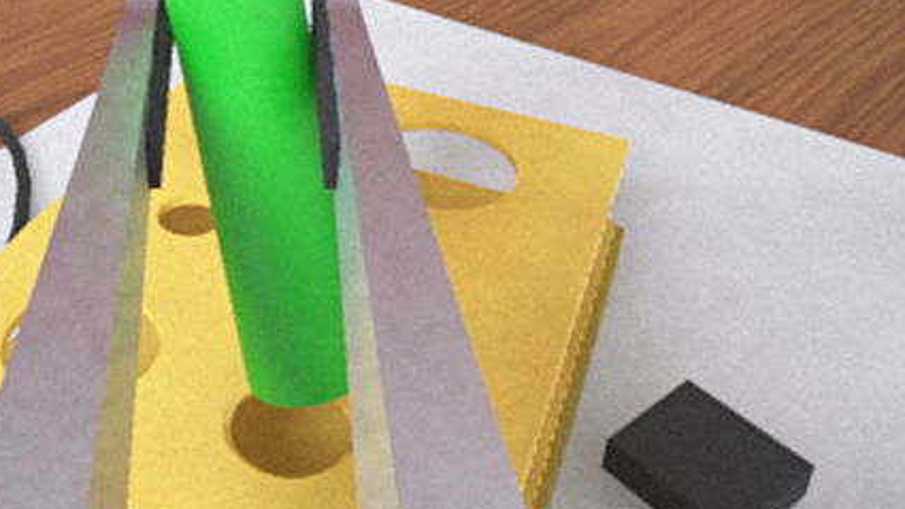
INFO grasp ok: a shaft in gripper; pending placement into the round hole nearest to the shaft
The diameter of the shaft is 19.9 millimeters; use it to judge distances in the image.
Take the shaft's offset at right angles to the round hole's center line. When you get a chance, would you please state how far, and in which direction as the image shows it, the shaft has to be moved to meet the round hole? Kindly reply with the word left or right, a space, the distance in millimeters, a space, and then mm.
left 3 mm
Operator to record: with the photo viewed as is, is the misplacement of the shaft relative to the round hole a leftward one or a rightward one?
Rightward
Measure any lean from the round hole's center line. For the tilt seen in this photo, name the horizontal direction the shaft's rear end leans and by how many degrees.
Left, 11°
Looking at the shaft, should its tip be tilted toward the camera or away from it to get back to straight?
away
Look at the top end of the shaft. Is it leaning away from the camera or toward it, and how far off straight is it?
Away from the camera, 11 degrees
